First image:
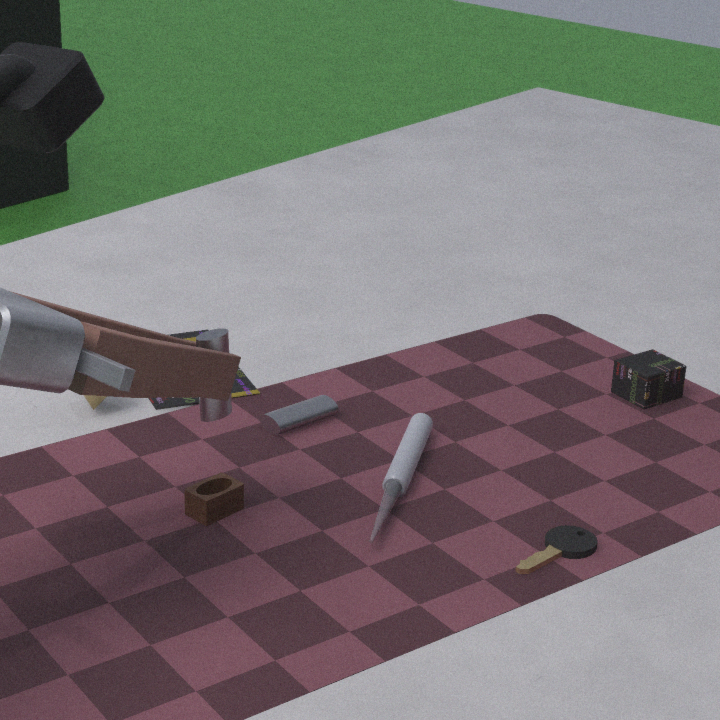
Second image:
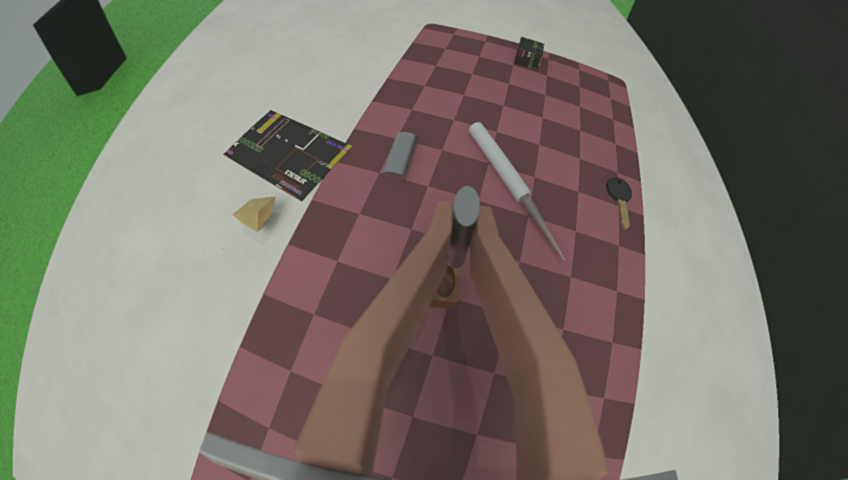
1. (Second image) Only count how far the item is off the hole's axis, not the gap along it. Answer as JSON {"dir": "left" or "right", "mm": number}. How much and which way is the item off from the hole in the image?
{"dir": "right", "mm": 1.5}

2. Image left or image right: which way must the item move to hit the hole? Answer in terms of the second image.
Image left

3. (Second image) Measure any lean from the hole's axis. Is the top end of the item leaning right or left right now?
Left

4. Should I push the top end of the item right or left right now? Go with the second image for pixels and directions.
Right

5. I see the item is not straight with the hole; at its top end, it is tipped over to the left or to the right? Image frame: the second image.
It is tipped to the left.
